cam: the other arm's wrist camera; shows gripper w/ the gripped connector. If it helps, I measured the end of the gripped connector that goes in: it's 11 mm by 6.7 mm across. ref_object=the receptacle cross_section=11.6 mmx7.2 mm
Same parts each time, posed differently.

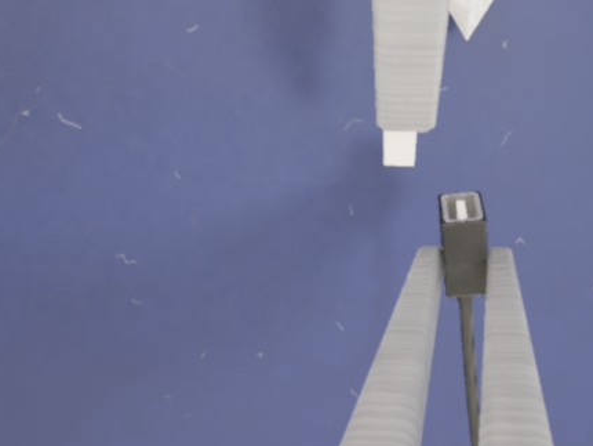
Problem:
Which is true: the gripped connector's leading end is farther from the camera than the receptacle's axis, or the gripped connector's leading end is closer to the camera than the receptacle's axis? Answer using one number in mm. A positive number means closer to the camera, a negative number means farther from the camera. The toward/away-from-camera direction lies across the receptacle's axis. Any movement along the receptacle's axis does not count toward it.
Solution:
5
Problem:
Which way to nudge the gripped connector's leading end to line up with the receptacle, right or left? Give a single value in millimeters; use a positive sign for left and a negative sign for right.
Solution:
-14
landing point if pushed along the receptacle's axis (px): [405, 220]

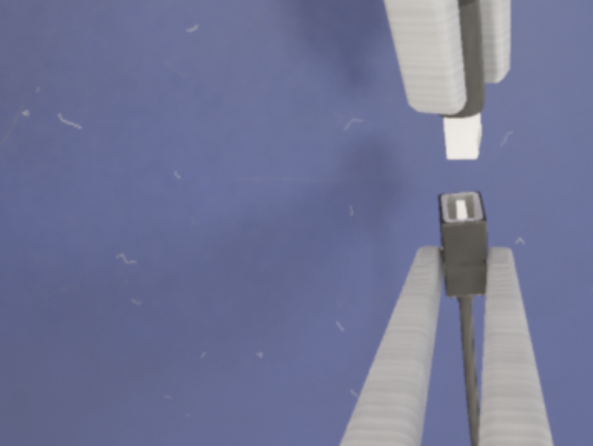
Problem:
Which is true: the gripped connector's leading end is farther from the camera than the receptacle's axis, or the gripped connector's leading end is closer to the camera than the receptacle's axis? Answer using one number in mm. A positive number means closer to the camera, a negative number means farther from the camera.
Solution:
2
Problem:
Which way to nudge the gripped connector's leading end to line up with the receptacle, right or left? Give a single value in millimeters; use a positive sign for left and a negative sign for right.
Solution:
1
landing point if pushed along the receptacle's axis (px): [467, 210]

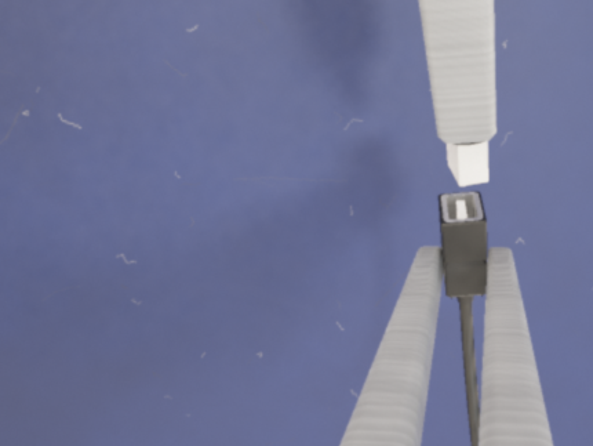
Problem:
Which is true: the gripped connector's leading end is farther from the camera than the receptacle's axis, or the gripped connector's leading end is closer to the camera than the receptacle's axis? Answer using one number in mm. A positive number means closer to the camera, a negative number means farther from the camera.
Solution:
6
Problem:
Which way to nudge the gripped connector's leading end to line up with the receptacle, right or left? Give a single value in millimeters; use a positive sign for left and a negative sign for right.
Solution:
2
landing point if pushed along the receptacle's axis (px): [469, 220]

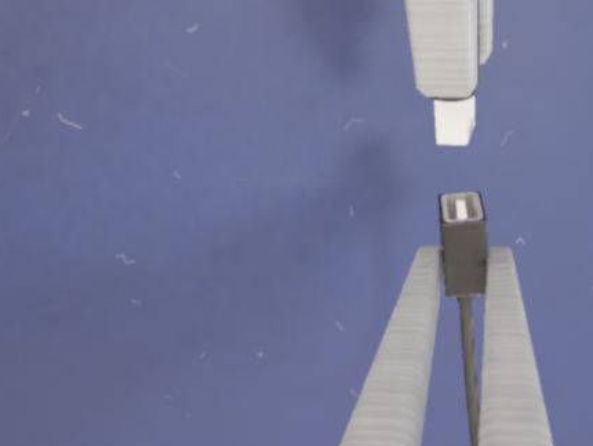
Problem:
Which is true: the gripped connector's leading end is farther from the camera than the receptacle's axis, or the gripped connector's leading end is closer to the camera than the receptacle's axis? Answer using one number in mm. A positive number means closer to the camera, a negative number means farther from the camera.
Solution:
4
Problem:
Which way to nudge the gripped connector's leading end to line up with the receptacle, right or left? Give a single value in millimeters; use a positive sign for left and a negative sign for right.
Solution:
0
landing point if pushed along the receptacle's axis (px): [459, 214]

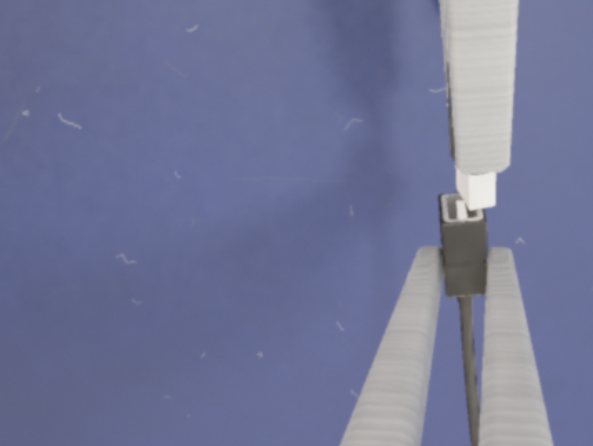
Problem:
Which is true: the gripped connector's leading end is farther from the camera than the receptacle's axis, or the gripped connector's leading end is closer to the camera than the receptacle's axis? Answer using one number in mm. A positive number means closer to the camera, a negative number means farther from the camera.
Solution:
-3
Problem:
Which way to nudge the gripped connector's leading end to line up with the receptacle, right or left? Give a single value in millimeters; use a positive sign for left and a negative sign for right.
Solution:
4
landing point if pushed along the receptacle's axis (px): [475, 200]

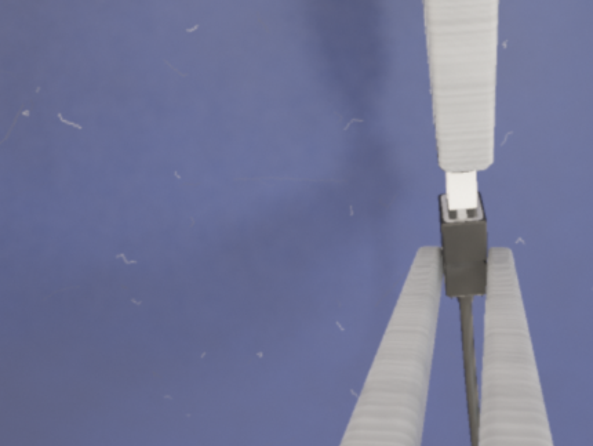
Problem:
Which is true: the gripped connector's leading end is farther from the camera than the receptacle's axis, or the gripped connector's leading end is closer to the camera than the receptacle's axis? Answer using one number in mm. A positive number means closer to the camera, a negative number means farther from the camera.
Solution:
0
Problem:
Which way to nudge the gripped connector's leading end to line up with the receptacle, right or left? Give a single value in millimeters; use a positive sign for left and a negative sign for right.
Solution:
0
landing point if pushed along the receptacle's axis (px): [461, 206]
